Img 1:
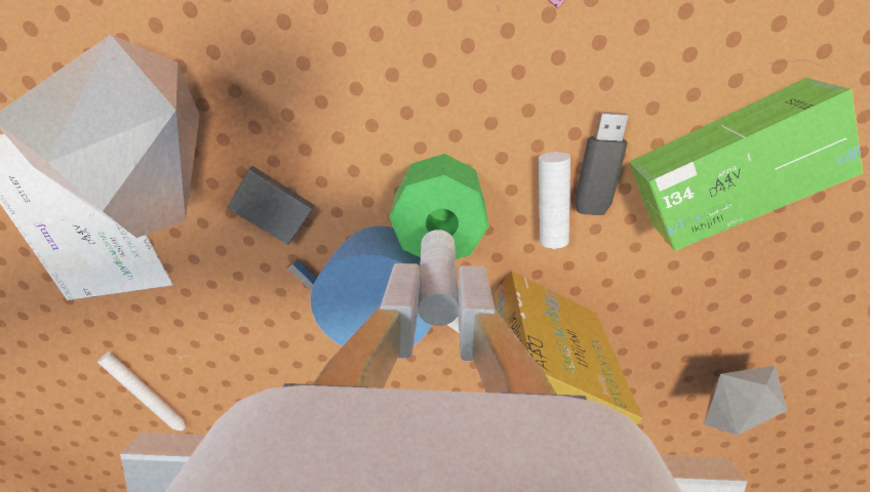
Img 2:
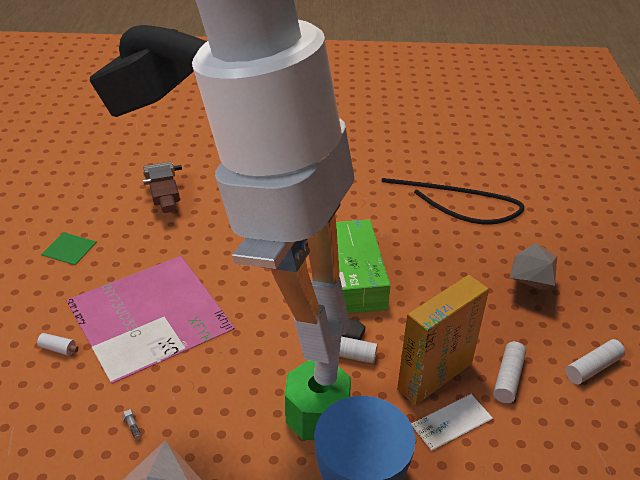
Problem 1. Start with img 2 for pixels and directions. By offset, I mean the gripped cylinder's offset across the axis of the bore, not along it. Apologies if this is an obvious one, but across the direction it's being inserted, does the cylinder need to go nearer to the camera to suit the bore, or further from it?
further
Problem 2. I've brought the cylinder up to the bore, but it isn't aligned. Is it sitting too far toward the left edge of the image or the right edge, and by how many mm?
The right edge, 3.7 mm
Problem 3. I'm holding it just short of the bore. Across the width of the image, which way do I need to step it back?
To the left.
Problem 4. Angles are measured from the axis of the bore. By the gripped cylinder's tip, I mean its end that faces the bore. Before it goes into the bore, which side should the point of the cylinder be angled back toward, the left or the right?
It should be angled back toward the right.
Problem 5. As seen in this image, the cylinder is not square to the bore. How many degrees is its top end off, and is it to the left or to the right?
2 degrees, to the right
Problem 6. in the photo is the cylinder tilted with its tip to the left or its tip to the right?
left
